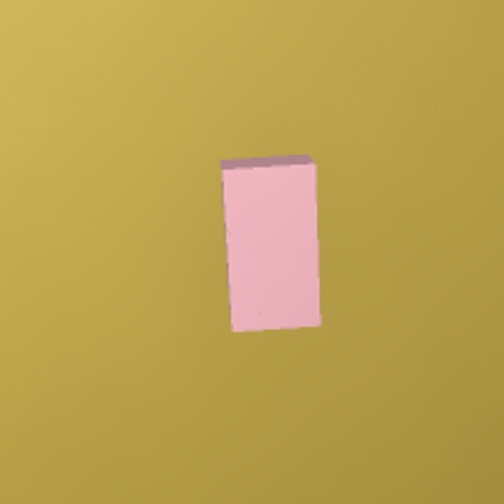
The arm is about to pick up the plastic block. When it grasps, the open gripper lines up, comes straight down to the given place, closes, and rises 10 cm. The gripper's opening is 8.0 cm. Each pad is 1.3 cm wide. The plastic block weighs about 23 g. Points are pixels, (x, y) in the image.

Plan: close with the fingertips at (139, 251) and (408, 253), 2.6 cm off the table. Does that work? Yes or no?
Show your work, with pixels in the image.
Way in: clear.
Between the pads: nothing. They close 0.9 cm short of it.
Answer: No
